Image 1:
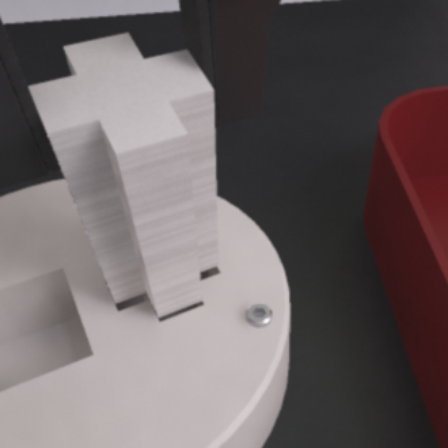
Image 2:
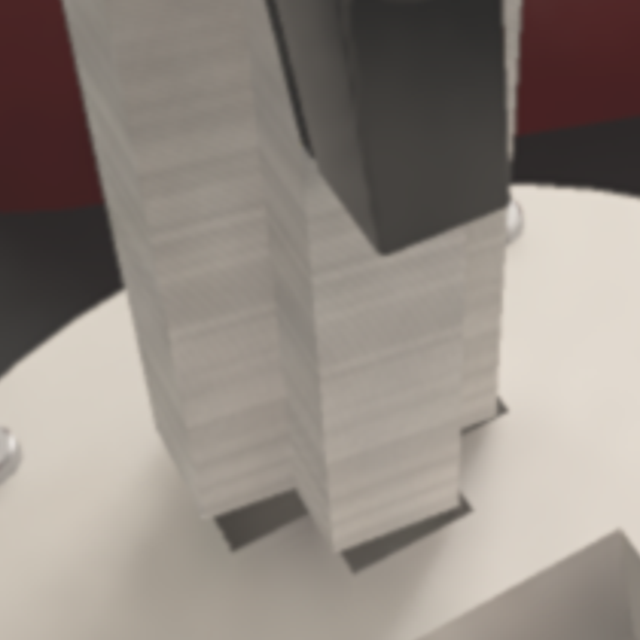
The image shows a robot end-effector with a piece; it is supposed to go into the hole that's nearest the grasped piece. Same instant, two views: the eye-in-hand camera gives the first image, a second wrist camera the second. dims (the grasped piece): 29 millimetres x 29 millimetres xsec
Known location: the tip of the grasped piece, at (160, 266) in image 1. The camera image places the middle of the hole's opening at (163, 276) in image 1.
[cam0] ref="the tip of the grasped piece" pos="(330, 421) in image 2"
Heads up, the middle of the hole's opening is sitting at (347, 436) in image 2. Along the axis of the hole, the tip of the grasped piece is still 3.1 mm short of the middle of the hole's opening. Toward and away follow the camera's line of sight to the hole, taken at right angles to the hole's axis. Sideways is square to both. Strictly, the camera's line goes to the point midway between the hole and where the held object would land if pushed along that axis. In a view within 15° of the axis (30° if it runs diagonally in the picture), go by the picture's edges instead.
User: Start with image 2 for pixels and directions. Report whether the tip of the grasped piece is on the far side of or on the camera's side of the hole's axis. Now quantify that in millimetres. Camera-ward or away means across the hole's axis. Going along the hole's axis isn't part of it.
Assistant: camera's side, 0.1 mm

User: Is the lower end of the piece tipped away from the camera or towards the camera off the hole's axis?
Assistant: towards

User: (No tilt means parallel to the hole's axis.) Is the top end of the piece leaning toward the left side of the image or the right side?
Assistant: Right side
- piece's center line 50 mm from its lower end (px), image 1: (128, 114)
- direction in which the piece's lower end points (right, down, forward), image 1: [-0.08, 0.48, 0.87]
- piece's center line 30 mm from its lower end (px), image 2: (310, 162)
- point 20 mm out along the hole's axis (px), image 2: (293, 296)
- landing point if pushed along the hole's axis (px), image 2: (337, 441)
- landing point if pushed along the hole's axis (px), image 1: (162, 274)
